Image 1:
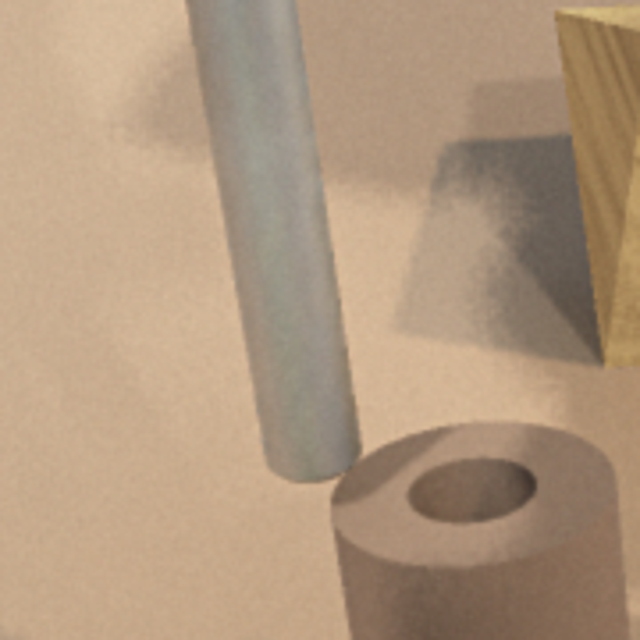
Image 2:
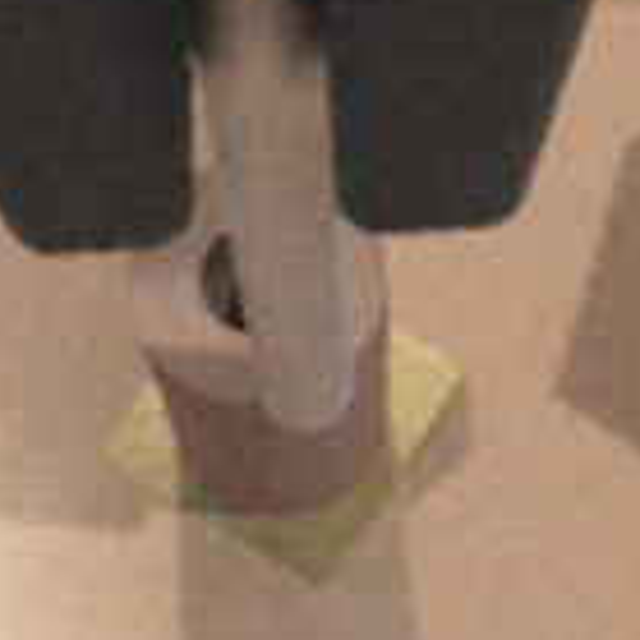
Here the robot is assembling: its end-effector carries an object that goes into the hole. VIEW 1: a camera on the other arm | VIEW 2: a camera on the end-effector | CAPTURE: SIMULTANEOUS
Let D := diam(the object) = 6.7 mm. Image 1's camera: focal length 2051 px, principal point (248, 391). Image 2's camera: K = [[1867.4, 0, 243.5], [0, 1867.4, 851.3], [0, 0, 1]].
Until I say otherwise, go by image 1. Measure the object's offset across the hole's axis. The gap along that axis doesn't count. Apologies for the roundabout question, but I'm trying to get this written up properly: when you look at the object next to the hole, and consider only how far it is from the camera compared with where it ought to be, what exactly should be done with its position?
Move it closer to the camera
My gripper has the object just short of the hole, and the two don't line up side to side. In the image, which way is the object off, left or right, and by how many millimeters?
Left, 10.2 mm
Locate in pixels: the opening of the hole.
(471, 489)
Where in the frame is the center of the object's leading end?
(315, 465)
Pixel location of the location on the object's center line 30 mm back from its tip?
(247, 44)
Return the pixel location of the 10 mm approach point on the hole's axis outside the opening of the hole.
(455, 358)
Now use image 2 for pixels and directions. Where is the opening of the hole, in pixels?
(257, 277)
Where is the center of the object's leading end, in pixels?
(307, 390)
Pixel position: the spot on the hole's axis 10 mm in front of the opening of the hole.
(246, 214)
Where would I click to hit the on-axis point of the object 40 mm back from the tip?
(268, 97)
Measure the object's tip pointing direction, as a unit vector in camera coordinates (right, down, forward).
[0.08, 0.13, 0.99]
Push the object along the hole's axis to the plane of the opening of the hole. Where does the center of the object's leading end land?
(308, 402)
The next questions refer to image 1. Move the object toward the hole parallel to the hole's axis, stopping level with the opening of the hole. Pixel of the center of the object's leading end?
(320, 494)
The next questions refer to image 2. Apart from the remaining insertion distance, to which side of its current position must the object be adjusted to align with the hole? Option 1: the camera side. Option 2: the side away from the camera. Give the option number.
2
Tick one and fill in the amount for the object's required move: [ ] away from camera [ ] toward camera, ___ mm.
Away from camera, 10.2 mm
